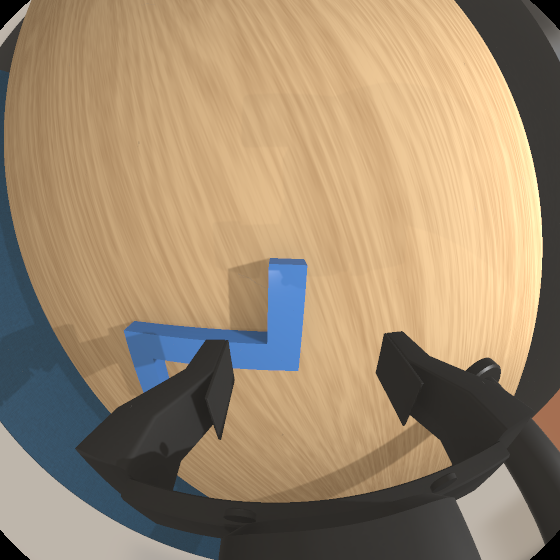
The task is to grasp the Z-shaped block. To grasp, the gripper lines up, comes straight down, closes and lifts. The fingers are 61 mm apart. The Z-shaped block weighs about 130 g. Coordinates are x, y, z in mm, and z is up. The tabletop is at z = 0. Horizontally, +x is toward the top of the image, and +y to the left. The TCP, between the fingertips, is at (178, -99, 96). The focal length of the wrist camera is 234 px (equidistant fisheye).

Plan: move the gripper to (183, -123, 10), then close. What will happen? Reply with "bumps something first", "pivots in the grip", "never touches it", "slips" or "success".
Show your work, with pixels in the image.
Open fingertips: (286, 283) and (366, 281)
Their height above the table: 10 mm
Way in: a finger hits the Z-shaped block at (286, 300).
Answer: bumps something first
